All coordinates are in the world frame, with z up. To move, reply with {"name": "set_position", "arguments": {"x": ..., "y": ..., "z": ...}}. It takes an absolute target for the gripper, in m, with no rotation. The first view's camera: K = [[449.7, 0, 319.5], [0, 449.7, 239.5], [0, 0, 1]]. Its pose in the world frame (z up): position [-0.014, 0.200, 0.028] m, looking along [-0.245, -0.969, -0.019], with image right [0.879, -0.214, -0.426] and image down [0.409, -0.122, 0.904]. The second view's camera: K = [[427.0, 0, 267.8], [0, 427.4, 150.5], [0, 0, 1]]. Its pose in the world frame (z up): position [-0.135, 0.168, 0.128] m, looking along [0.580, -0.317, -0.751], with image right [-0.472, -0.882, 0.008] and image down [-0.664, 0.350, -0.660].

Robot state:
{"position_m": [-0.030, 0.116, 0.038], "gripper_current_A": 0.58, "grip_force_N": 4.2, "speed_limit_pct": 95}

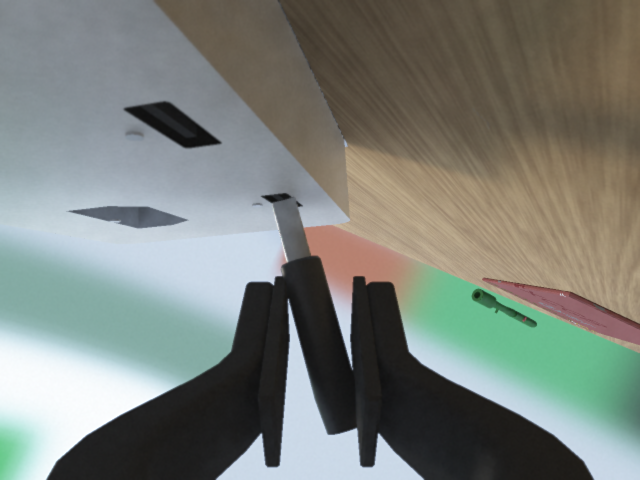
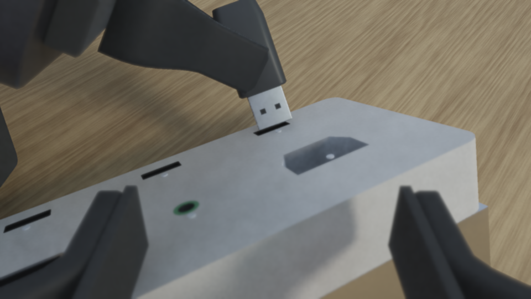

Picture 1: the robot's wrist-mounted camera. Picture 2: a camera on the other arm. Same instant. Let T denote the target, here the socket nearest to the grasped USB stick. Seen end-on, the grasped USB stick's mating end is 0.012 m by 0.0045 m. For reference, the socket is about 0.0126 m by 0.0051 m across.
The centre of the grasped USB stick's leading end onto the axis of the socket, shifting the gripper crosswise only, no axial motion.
{"name": "set_position", "arguments": {"x": -0.030, "y": 0.118, "z": 0.038}}
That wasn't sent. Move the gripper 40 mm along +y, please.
{"name": "set_position", "arguments": {"x": -0.030, "y": 0.156, "z": 0.038}}
